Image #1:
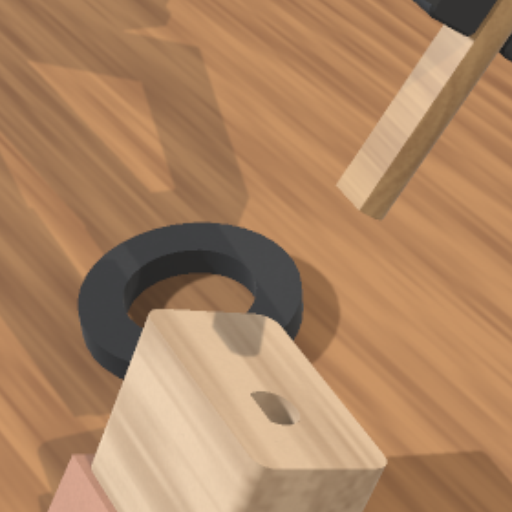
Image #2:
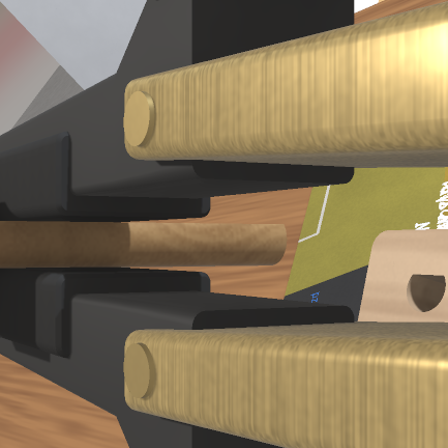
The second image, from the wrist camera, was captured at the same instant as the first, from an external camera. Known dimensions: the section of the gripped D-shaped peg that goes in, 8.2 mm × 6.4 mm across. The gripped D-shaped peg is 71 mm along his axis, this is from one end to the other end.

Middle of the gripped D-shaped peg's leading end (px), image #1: [358, 202]
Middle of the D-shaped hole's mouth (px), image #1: [273, 408]
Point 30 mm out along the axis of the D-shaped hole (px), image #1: [349, 235]
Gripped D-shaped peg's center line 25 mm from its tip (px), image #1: [463, 48]
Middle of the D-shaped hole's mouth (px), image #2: [425, 288]
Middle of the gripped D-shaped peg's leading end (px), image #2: [270, 239]
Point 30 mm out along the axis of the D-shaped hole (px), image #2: [290, 247]
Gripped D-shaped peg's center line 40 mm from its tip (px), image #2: [32, 238]
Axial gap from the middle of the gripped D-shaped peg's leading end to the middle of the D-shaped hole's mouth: 34.8 mm
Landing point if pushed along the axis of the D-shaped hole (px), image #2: [430, 288]
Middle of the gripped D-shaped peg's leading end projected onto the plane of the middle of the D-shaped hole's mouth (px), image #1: [270, 404]
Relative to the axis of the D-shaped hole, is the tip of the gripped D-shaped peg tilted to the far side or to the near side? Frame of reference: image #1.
Near side
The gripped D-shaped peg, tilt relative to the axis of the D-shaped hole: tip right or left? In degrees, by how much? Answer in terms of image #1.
Left, 10 deg
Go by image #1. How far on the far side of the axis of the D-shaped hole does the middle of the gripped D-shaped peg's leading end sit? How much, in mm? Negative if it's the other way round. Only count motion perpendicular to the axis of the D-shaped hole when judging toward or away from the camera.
0.7
